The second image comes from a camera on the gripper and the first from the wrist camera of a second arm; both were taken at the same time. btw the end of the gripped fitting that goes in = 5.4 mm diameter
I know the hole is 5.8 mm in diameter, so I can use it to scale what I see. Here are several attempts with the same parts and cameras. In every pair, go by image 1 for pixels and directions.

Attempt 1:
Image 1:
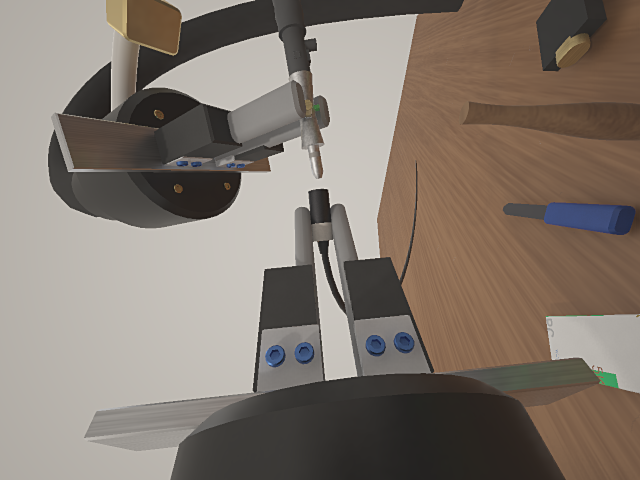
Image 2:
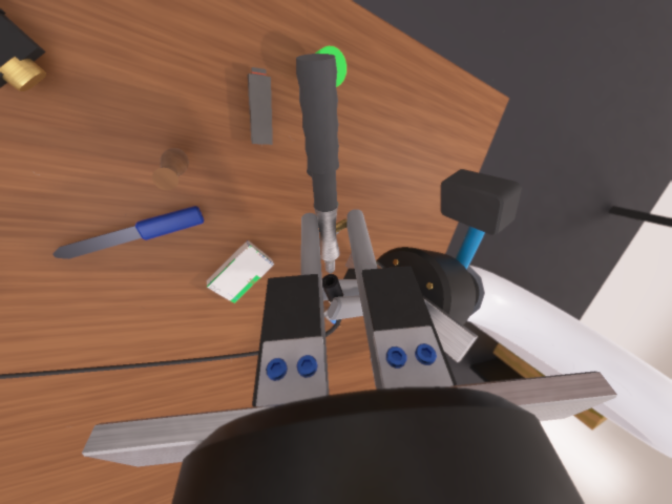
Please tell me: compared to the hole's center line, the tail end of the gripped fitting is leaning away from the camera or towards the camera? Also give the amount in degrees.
Towards, 9.6 deg

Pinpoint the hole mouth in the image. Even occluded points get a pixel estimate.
(318, 191)

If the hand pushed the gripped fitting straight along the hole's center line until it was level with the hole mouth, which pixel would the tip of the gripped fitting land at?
(320, 189)

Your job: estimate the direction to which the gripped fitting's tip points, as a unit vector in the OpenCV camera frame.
[0.18, 0.97, 0.14]

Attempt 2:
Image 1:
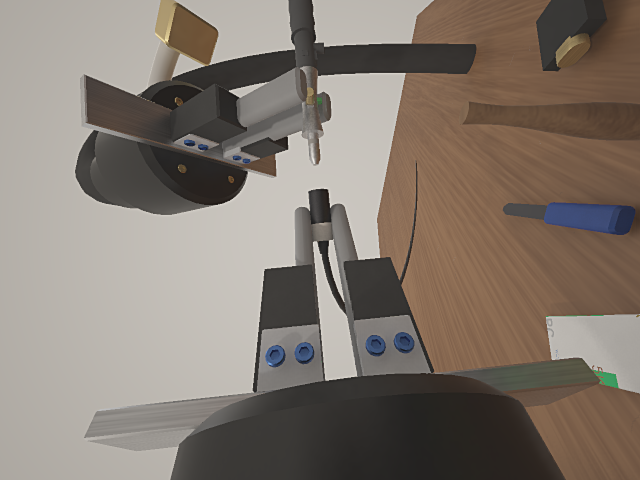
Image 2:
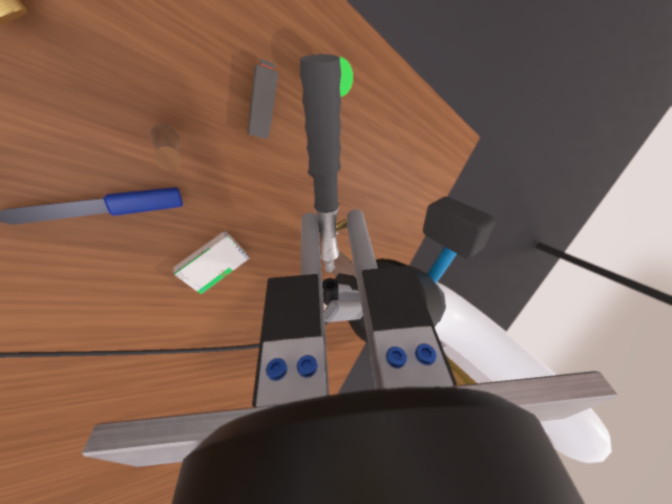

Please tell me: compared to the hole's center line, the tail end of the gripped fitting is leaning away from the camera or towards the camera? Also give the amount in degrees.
0.0 deg

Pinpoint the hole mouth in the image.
(318, 191)

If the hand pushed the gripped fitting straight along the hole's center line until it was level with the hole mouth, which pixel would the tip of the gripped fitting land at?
(318, 191)

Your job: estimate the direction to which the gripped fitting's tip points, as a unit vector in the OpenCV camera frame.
[0.09, 1.00, -0.03]

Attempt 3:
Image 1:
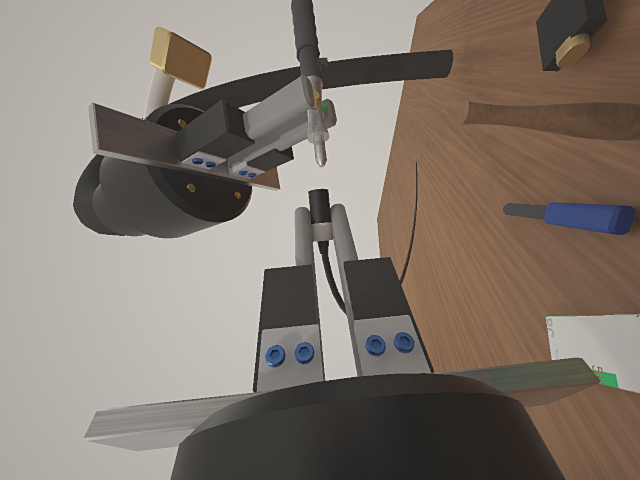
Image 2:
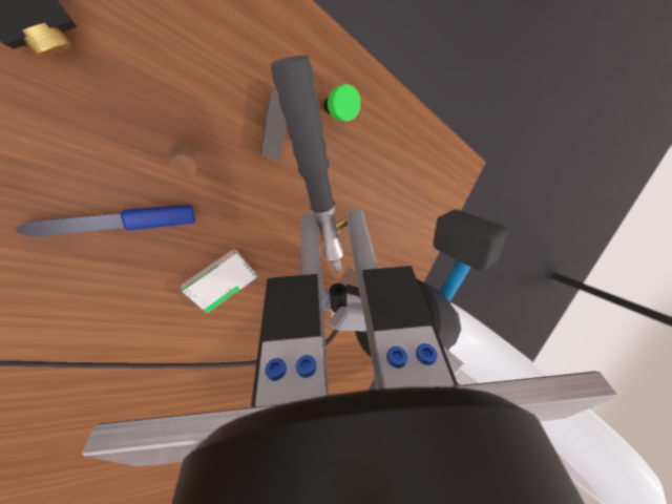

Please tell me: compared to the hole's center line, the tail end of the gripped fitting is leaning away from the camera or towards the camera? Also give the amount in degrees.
Away, 9.1 deg

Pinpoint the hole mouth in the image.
(318, 191)

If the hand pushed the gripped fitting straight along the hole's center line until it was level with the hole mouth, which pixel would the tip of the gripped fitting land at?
(324, 189)

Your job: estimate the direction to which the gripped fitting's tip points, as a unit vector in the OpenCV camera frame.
[0.11, 0.98, -0.19]

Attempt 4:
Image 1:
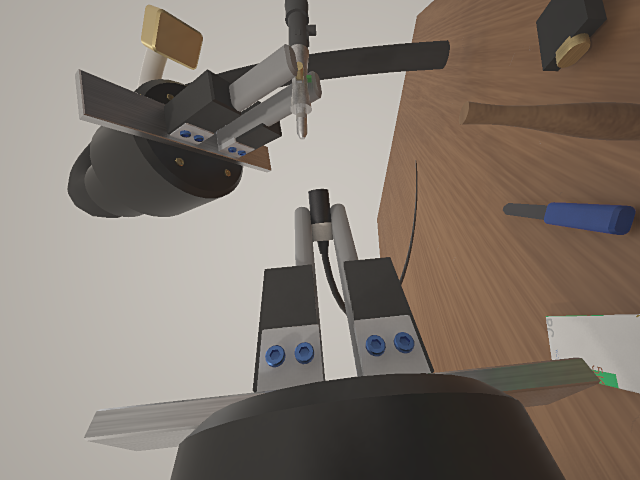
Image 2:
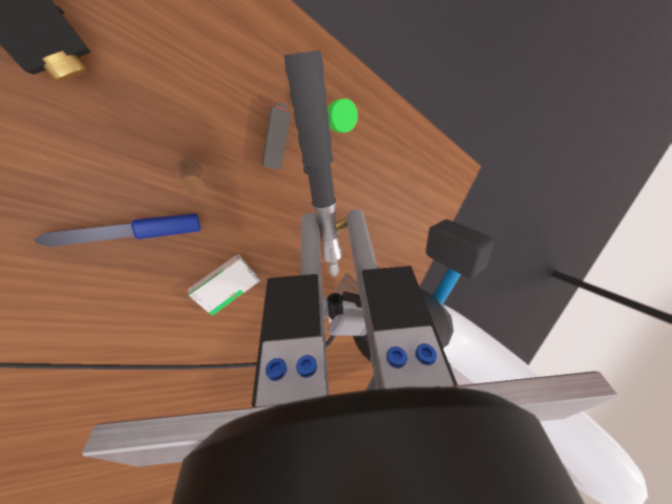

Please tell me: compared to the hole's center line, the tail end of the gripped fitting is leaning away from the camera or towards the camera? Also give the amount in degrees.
Away, 2.5 deg

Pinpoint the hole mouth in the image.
(318, 191)

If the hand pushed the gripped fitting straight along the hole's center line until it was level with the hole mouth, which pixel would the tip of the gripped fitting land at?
(307, 193)

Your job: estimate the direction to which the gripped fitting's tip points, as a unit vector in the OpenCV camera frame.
[0.05, 1.00, -0.07]

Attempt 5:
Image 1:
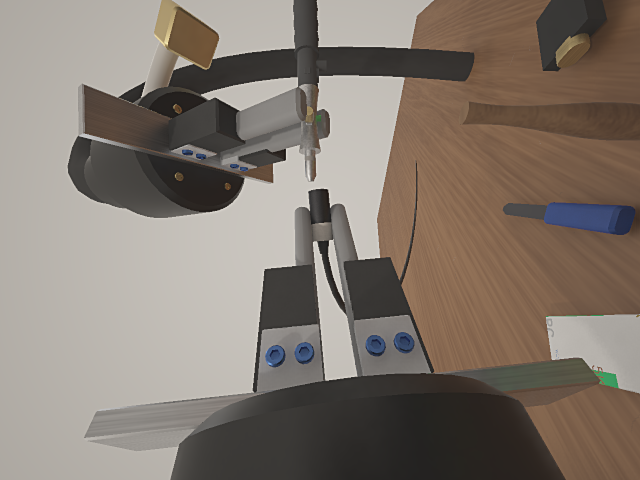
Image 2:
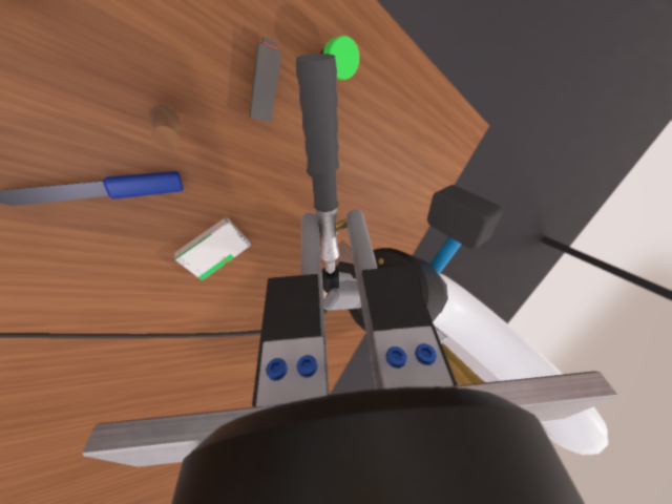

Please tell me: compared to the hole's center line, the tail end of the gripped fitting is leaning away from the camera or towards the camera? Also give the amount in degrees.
Towards, 0.7 deg

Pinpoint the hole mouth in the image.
(318, 191)

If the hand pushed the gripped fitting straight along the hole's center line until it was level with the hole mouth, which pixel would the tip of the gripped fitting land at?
(312, 192)

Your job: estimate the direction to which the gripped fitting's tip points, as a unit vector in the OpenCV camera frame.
[0.03, 1.00, -0.02]

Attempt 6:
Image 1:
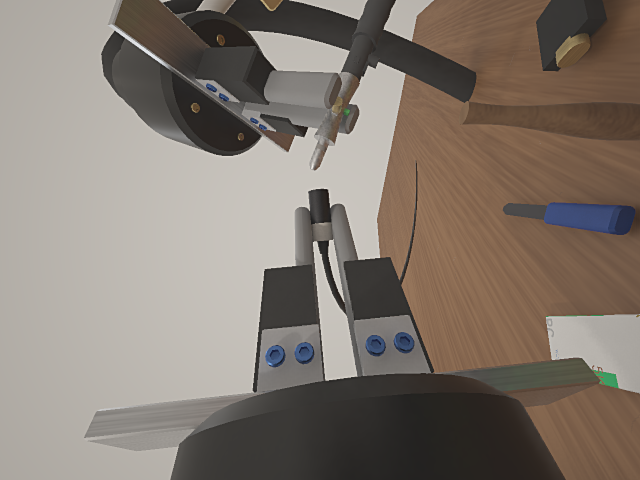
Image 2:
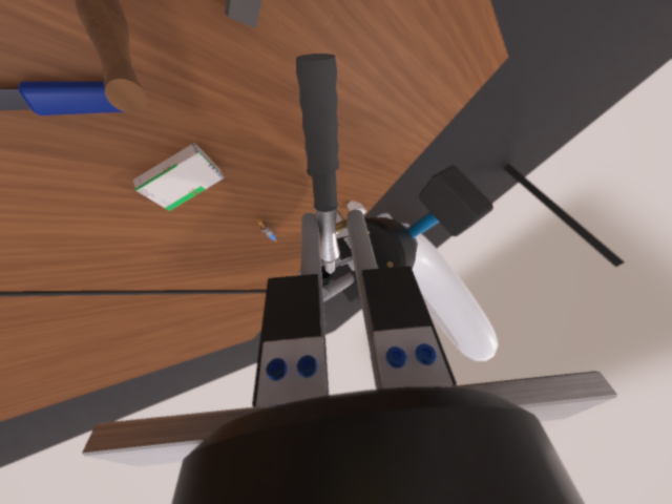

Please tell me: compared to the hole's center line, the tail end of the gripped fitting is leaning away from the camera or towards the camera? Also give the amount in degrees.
Towards, 5.4 deg

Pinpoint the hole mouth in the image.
(318, 191)

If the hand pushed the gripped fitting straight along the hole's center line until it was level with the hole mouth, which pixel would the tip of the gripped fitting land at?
(314, 191)

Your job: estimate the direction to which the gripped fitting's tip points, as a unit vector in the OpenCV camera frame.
[-0.38, 0.92, 0.06]
